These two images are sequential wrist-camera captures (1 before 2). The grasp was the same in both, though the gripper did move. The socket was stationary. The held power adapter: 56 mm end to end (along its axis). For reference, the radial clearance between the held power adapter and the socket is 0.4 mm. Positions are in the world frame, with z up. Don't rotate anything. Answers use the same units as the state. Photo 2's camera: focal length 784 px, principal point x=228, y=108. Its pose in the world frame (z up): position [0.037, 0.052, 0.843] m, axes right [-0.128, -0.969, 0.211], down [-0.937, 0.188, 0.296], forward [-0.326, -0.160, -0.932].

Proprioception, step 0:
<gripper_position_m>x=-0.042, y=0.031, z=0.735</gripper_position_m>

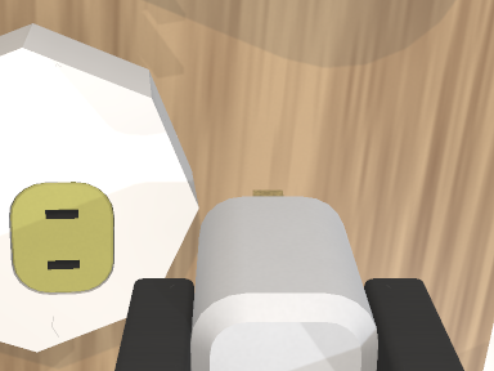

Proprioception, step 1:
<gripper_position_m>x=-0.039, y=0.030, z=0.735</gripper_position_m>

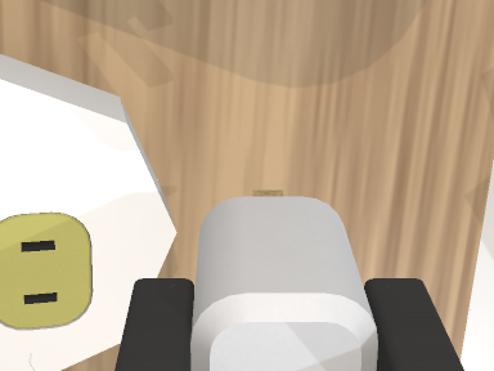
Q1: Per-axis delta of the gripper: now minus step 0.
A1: x=0.003, y=-0.001, z=0.000
